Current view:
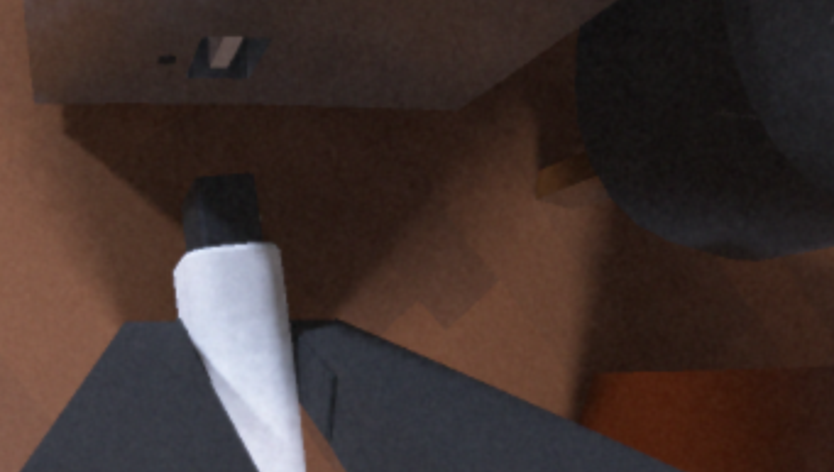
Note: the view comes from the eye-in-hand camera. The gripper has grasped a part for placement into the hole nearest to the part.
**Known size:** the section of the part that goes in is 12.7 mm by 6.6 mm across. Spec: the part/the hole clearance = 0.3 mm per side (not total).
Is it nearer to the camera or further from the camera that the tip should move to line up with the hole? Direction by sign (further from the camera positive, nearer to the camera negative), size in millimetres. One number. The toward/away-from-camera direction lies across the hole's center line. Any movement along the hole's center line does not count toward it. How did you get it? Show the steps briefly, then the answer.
Tip at [215, 189], hole at [226, 59]
Gap along the axis ≈ 12.4 mm
Pushed straight in, it lands at [210, 84]
Its miss has a component of 24.2 px further from the camera
Scale that way ≈ 2.84 px/mm
Offset = 24.2 / 2.84 = 8.5 mm
So: -8.5
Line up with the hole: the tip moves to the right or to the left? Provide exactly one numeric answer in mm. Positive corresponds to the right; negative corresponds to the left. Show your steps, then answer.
Tip at [215, 189], hole at [226, 59]
Gap along the axis ≈ 12.4 mm
Pushed straight in, it lands at [210, 84]
Its miss has a component of 17.1 px to the left
Scale that way ≈ 8.98 px/mm
Offset = 17.1 / 8.98 = 1.9 mm
So: 1.9
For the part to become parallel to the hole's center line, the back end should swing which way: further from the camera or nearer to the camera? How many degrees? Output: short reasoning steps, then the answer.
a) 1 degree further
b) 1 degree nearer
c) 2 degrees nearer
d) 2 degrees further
If it were straight, the part would be seen about 79° from end-on
It's seen about 77° from end-on
Its back end leans 79 - 77 = 2° nearer to the camera, so its tip points further from the camera
So: d
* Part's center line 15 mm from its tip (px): [232, 321]
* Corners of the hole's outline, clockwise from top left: [201, 36], [273, 38], [248, 79], [184, 78]
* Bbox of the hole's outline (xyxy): [184, 36, 273, 79]
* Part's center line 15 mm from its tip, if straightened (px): [219, 322]
